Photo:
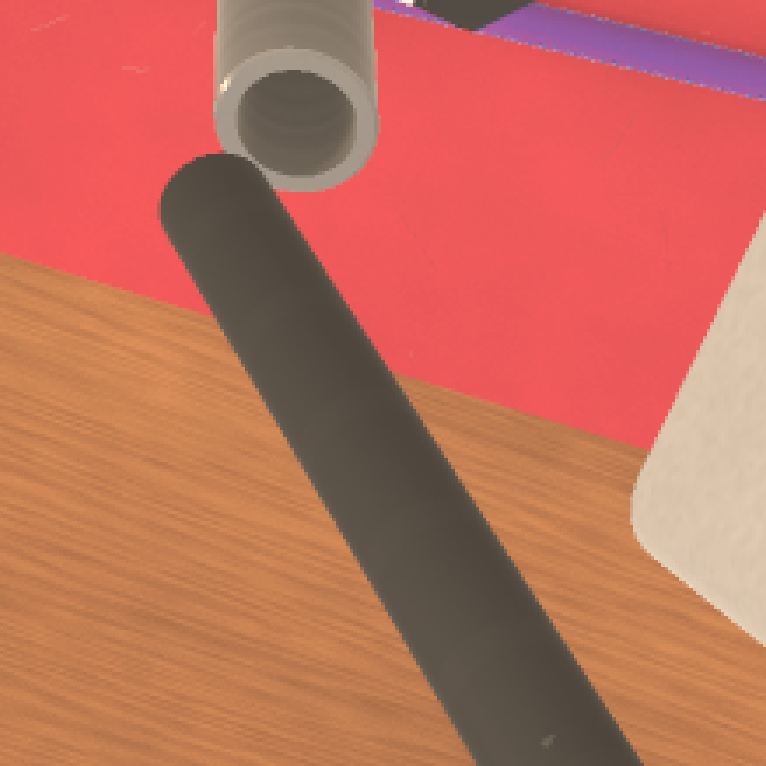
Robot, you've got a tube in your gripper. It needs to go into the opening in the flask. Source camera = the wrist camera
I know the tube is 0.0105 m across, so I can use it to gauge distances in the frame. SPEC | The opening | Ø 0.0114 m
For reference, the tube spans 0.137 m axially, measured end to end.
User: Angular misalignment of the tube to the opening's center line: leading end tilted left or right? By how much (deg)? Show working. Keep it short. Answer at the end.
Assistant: Leading end at (215, 204)
50 mm back along its center line: (430, 554)
If it were straight, that would be at (206, 591)
The difference has a component of 224.2 px right
At about 13.03 px/mm, that's 224.2 / 13.03 = 17.2 mm
Its tail end leans asin(17.2 / 50) = 20° that way, so its leading end points left
So: 20° left
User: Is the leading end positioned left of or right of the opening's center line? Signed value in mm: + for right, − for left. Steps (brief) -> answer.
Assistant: Leading end at (215, 204), opening at (297, 124)
Gap along the axis ≈ 12.9 mm
Pushed straight in, it lands at (217, 123)
Its miss has a component of 80.2 px left
Scale that way ≈ 10.81 px/mm
Offset = 80.2 / 10.81 = 7.4 mm
So: -7.4
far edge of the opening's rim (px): (296, 176)
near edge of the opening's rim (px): (298, 70)
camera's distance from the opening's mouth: 22.3 cm
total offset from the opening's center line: 7.4 mm
